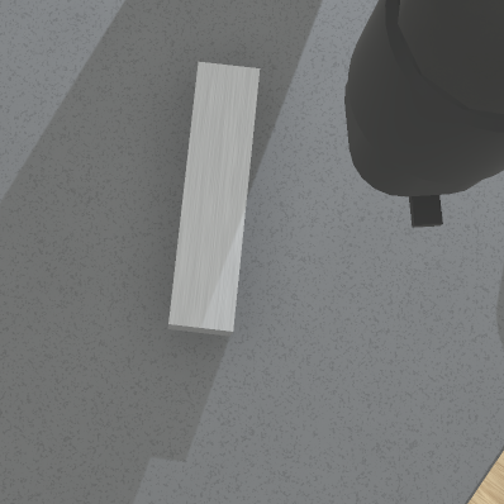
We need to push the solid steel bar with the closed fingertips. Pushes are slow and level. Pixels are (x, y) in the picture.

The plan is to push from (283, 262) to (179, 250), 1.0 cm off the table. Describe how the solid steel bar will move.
It slides, and turns clockwise by about 25° (seen from above).
